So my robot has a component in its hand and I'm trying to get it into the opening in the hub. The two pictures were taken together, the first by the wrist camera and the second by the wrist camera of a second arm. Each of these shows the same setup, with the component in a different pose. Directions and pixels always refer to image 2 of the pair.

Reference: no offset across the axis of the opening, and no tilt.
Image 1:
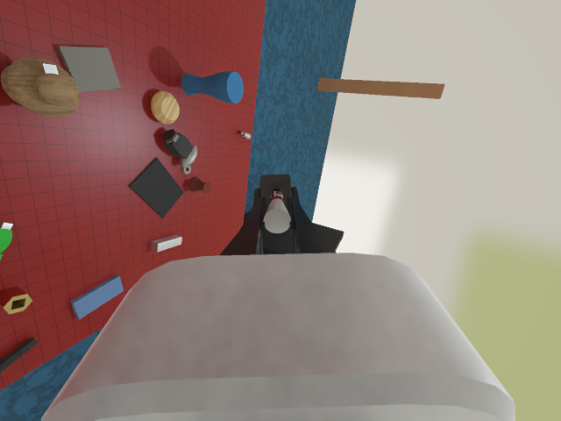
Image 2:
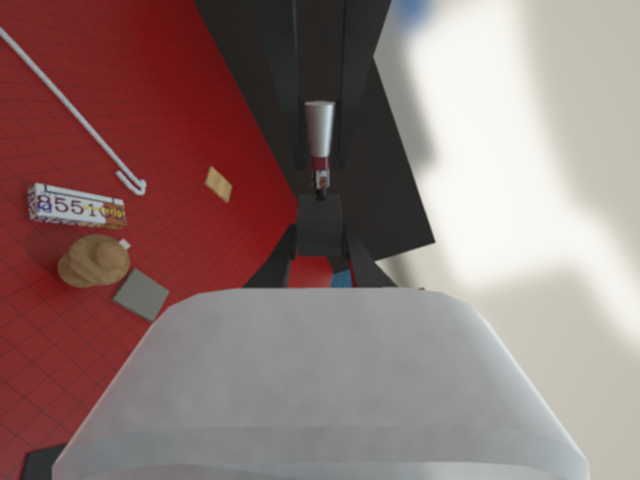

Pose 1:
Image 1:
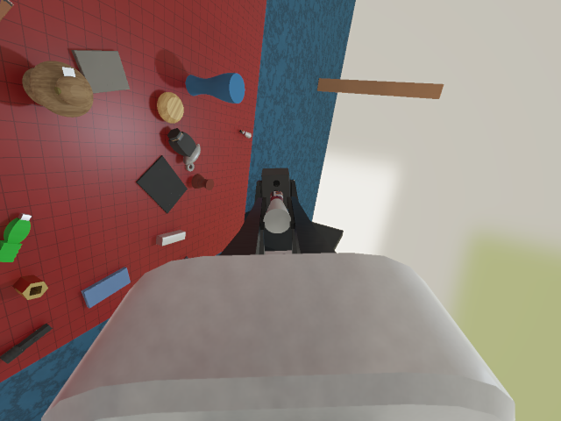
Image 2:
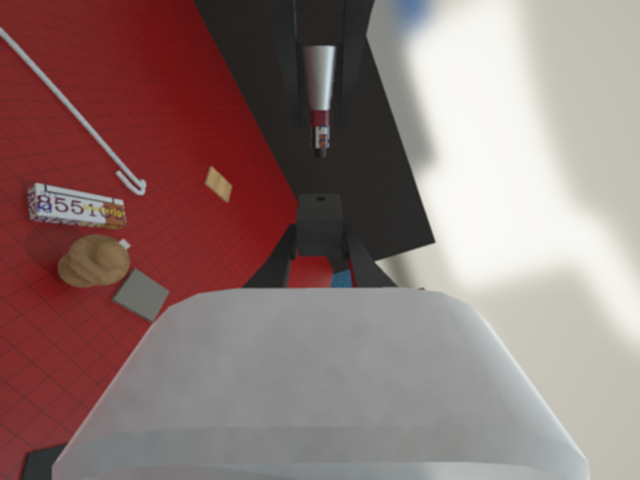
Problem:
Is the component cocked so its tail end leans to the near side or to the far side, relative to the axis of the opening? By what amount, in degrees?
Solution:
0°
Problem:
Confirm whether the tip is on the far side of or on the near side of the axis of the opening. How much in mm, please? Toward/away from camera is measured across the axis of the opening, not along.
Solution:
0 mm
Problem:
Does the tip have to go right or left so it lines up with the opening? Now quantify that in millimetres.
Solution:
0 mm
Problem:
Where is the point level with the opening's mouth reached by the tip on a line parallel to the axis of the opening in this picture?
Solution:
[320, 198]
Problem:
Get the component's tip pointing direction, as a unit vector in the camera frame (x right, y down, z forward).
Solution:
[0.00, 0.84, 0.55]

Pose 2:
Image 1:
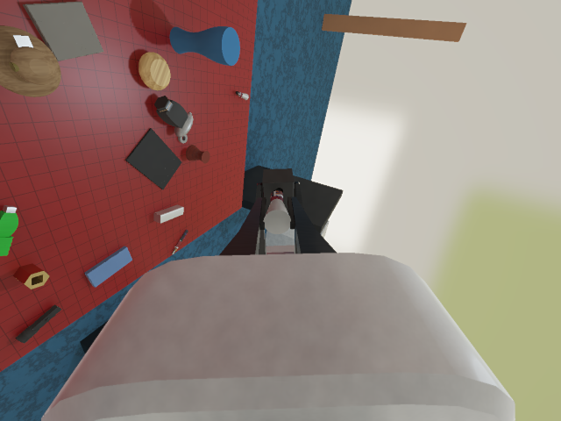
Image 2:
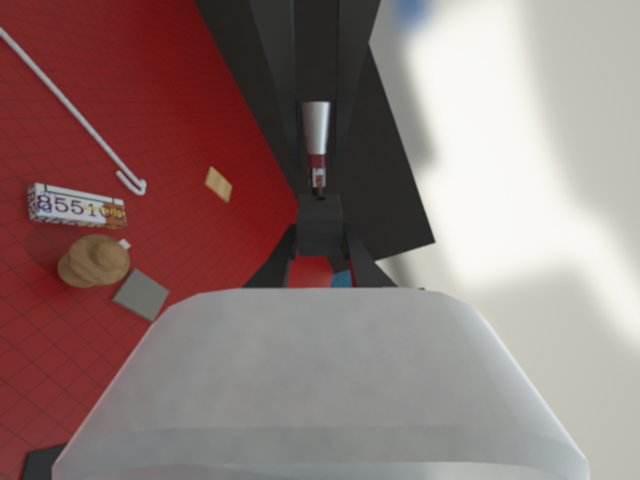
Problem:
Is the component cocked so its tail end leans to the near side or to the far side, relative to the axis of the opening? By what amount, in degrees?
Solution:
10° to the far side
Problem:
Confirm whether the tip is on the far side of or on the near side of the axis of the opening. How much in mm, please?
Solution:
0 mm
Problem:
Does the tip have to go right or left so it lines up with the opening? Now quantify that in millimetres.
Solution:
2 mm right
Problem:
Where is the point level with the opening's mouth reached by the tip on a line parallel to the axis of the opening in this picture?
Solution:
[317, 198]
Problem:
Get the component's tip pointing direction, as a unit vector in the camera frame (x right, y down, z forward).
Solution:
[0.00, 0.92, 0.40]

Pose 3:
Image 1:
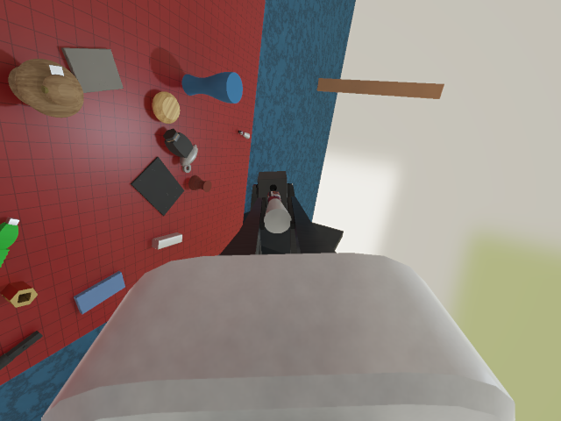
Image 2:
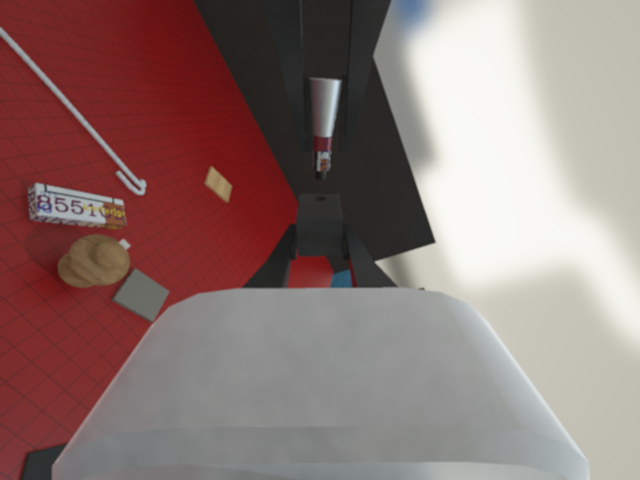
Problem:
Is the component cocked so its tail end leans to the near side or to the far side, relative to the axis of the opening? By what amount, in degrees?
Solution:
0°
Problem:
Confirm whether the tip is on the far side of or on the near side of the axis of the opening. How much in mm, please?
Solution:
0 mm
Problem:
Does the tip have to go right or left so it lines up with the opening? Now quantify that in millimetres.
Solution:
0 mm
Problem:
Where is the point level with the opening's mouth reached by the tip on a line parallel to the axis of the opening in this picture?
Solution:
[320, 198]
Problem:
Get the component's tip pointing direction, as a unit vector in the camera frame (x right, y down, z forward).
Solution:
[-0.06, 0.83, 0.55]

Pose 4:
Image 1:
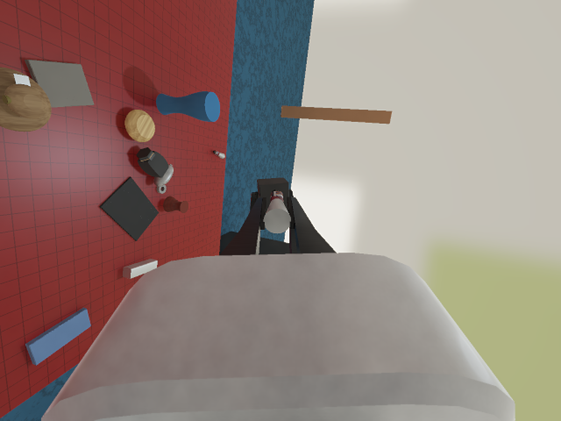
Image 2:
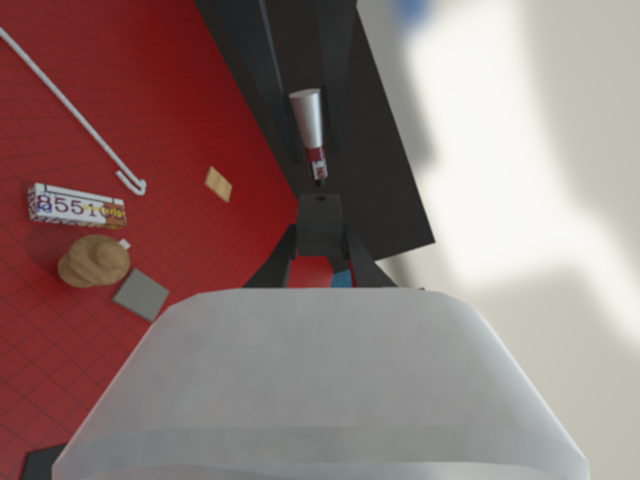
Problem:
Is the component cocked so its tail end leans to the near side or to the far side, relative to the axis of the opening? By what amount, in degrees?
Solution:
5° to the near side
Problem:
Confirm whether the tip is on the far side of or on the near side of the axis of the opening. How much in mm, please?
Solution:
2 mm to the far side
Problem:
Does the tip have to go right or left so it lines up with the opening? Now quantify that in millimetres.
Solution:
0 mm
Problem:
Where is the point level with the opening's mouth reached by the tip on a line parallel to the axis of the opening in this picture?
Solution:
[320, 197]
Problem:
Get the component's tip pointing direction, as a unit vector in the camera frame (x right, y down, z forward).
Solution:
[0.15, 0.77, 0.62]
